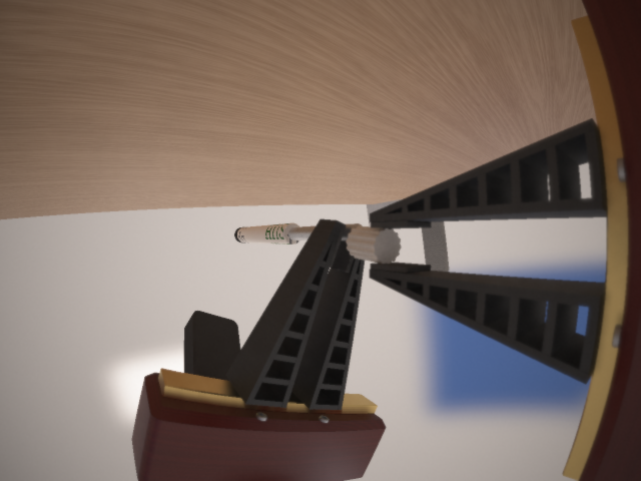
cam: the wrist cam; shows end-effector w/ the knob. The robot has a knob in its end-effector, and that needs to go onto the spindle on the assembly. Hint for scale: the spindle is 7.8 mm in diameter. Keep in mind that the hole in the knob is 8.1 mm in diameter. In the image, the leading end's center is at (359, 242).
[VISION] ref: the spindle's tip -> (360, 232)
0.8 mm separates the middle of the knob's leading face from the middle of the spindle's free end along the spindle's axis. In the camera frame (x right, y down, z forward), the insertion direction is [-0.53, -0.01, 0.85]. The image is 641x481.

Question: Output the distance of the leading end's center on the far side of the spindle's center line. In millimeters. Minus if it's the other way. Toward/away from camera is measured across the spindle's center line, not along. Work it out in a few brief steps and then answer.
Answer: Leading end at (359, 242), spindle at (360, 232)
Gap along the axis ≈ 0.8 mm
Pushed straight on, it lands at (358, 242)
Its miss has a component of 1.5 px towards the camera
Scale that way ≈ 1.79 px/mm
Offset = 1.5 / 1.79 = 0.8 mm
Final answer: -0.8
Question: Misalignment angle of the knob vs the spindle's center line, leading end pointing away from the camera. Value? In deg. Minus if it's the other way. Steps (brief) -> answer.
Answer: If it were straight, the knob would be seen about 39° from end-on
It's seen about 35° from end-on
Its rear end leans 39 - 35 = 4° towards the camera, so its leading end points away from the camera
Final answer: +4
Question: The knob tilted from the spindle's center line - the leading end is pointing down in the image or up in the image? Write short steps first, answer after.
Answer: Leading end at (359, 242)
10 mm back along its center line: (373, 244)
If it were straight, that would be at (375, 242)
The difference has a component of 1.8 px down in the image
At about 2.46 px/mm, that's 1.8 / 2.46 = 0.7 mm
Its rear end leans asin(0.7 / 10) = 4° that way, so its leading end points up in the image
Final answer: Up
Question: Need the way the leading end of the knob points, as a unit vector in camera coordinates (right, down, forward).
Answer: [-0.47, -0.08, 0.88]
